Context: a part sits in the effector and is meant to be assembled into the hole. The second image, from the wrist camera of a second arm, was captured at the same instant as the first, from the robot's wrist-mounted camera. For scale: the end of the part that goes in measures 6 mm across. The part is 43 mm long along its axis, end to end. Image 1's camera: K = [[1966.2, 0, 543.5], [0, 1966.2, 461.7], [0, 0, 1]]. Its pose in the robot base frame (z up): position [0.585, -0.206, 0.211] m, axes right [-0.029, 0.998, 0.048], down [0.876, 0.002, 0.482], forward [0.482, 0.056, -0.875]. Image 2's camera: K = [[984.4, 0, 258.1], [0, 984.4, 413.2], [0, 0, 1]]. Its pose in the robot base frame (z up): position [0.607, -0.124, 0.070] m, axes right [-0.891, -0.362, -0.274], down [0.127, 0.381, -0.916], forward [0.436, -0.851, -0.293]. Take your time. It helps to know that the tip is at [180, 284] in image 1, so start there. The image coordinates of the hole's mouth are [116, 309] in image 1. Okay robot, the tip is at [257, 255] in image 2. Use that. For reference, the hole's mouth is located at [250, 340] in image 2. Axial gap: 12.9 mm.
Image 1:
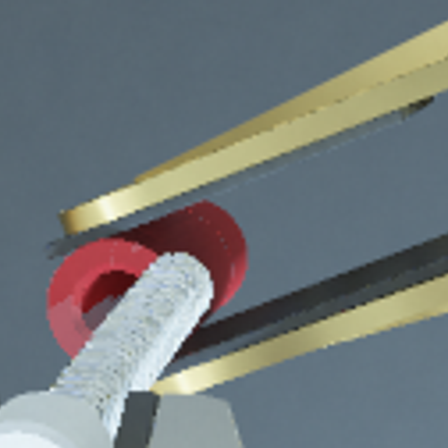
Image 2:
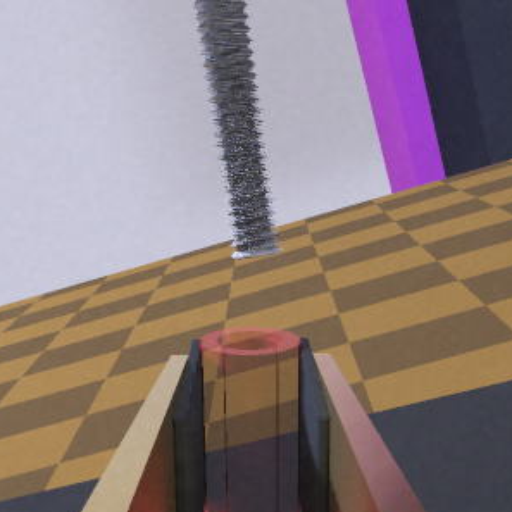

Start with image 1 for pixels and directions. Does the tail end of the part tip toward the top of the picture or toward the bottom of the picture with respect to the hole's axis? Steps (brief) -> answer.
Tip at [180, 284]
30 mm back along its center line: [81, 414]
If it were straight, that would be at [103, 345]
The difference has a component of 70.7 px toward the bottom of the picture
At about 13.61 px/mm, that's 70.7 / 13.61 = 5.2 mm
Its tail end leans asin(5.2 / 30) = 10° that way, so its tip points toward the top of the picture
Answer: down
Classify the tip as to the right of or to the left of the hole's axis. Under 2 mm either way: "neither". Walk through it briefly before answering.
Tip at [180, 284], hole at [116, 309]
Gap along the axis ≈ 12.9 mm
Pushed straight in, it lands at [205, 264]
Its miss has a component of 90.8 px right
Scale that way ≈ 10.71 px/mm
Offset = 90.8 / 10.71 = 8.5 mm
Answer: right
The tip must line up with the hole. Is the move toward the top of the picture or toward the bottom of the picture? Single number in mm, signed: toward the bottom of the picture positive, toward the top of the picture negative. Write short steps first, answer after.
Tip at [180, 284], hole at [116, 309]
Gap along the axis ≈ 12.9 mm
Pushed straight in, it lands at [205, 264]
Its miss has a component of 45.3 px toward the top of the picture
Scale that way ≈ 10.66 px/mm
Offset = 45.3 / 10.66 = 4.2 mm
Answer: 4.2
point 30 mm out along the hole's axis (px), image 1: [34, 369]
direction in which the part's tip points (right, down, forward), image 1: [0.07, -0.40, 0.91]
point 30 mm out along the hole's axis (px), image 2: [247, 96]
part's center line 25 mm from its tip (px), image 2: [223, 28]
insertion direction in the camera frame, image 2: [0.01, 0.94, 0.35]
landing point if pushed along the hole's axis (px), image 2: [258, 362]
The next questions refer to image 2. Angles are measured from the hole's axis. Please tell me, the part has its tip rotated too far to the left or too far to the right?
Too far to the right.
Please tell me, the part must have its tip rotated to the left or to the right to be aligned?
To the left.
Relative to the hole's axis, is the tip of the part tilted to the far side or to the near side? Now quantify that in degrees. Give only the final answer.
near side, 7°
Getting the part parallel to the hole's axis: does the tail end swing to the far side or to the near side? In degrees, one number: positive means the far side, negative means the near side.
-7
